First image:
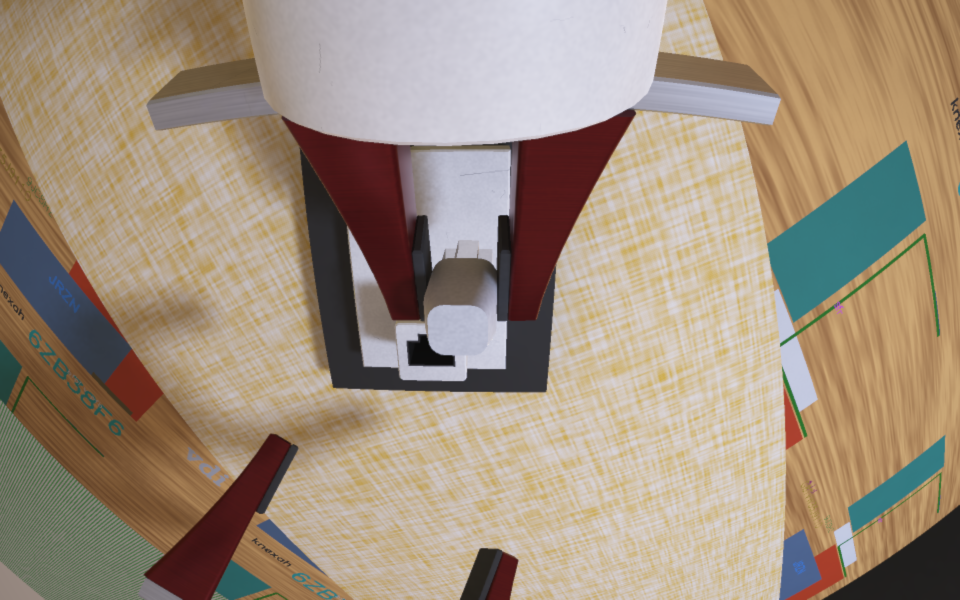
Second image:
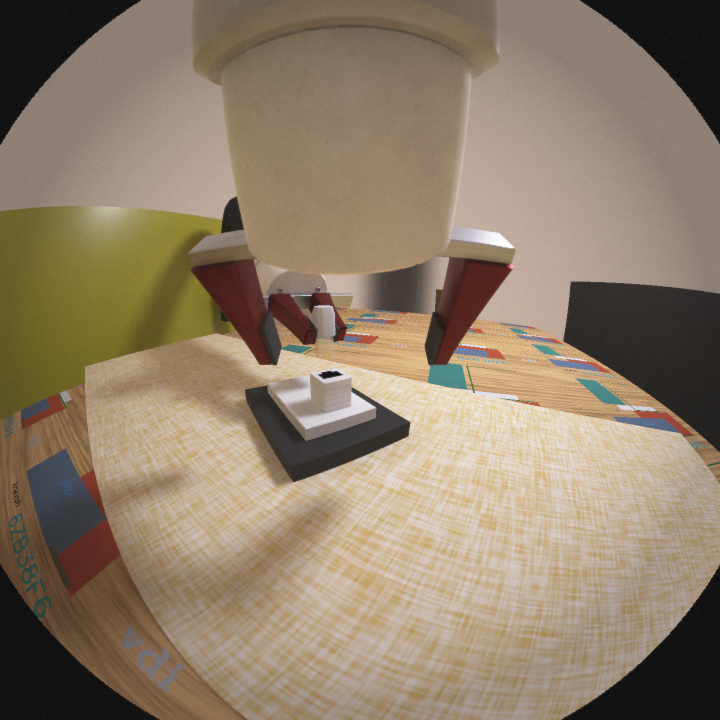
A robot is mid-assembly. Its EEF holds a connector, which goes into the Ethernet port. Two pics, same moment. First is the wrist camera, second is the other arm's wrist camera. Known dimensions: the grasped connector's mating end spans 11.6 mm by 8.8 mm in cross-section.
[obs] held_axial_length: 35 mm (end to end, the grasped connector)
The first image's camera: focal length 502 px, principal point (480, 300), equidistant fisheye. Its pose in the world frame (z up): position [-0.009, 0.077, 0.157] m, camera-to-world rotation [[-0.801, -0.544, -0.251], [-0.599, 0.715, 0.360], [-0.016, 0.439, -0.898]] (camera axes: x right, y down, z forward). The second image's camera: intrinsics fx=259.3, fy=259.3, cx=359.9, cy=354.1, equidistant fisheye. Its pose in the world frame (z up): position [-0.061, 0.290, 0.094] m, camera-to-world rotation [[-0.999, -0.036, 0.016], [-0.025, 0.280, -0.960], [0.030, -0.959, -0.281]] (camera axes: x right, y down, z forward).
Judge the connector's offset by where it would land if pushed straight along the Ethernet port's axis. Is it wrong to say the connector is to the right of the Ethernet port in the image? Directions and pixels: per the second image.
Yes
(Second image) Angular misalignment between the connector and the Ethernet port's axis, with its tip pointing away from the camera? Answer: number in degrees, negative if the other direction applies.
0.6
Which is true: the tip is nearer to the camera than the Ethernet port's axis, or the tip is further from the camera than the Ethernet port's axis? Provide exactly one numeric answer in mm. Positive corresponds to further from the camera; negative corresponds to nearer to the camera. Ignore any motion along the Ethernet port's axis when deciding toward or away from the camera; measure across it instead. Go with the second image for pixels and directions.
30.5
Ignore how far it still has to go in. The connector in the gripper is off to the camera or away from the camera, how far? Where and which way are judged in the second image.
Away from the camera, 30.5 mm.
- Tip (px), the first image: (468, 260)
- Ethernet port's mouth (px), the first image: (431, 353)
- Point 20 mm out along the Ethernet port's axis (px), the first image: (423, 396)
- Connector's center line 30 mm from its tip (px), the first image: (459, 317)
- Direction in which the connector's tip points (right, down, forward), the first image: [0.04, -0.44, 0.90]
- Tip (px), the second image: (324, 356)
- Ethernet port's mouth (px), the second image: (330, 374)
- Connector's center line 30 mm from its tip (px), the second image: (323, 314)
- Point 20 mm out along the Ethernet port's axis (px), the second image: (330, 342)
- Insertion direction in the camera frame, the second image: [-0.03, 0.96, 0.28]
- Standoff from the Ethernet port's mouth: 2.4 mm
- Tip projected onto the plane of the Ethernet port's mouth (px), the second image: (324, 359)
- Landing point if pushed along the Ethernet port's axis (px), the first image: (469, 257)
